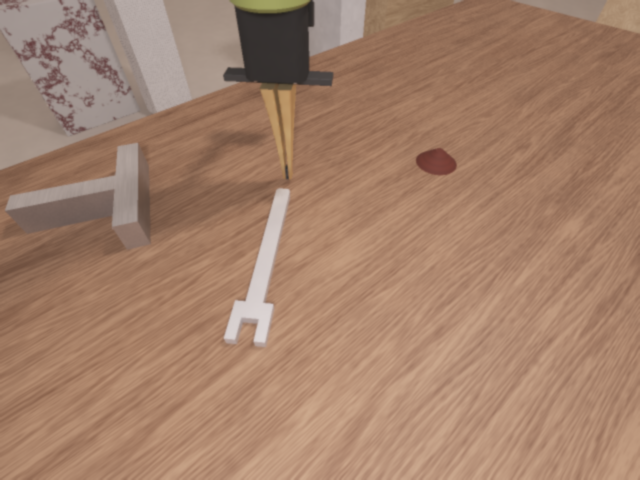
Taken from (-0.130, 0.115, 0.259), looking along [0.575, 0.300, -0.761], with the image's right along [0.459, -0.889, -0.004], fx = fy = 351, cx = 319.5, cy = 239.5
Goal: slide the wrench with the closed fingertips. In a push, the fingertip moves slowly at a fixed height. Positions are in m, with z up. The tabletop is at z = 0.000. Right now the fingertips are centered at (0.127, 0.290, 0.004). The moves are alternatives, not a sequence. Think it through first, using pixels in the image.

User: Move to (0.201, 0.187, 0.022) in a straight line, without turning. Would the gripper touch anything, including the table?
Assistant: Path of the gripper's tip: (288, 177) to (399, 153)
Height above the table: 0.004 m to 0.022 m
Nothing is in the way.
Answer: No

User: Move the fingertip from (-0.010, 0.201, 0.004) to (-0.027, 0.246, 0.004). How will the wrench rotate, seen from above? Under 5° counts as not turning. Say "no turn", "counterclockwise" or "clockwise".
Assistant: Center of mass: (266, 261)
Path: (295, 305) to (238, 299)
Looking along the push, its line passes 0.042 m left of the center of mass.
Pushing on the left turns it clockwise.
Answer: clockwise

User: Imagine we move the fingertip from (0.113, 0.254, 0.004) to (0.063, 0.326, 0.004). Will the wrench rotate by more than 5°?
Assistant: Center of mass: (266, 261)
Path: (309, 195) to (227, 202)
Looking along the push, its line passes 0.082 m right of the center of mass.
Pushing on the right turns it counterclockwise.
Answer: Yes

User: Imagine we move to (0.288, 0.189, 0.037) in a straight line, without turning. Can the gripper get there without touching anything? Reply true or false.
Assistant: Path of the gripper's tip: (288, 177) to (423, 105)
Height above the table: 0.004 m to 0.037 m
Nothing is in the way.
Answer: true

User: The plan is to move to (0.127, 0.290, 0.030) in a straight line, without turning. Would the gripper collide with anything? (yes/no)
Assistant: Path of the gripper's tip: (288, 177) to (286, 158)
Height above the table: 0.004 m to 0.030 m
Nothing is in the way.
Answer: no

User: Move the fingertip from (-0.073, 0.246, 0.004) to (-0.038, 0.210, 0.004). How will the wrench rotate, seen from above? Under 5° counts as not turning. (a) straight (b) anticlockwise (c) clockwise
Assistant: Center of mass: (266, 261)
Path: (203, 346) to (268, 329)
Looking along the push, its line passes 0.066 m right of the center of mass.
Pushing on the right turns it counterclockwise.
Answer: b

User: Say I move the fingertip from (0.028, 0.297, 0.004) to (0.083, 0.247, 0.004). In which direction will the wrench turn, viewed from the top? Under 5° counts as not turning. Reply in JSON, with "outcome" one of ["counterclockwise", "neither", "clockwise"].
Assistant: Center of mass: (266, 261)
Path: (229, 234) to (302, 215)
Looking along the push, its line passes 0.044 m left of the center of mass.
Pushing on the left turns it clockwise.
Answer: {"outcome": "clockwise"}
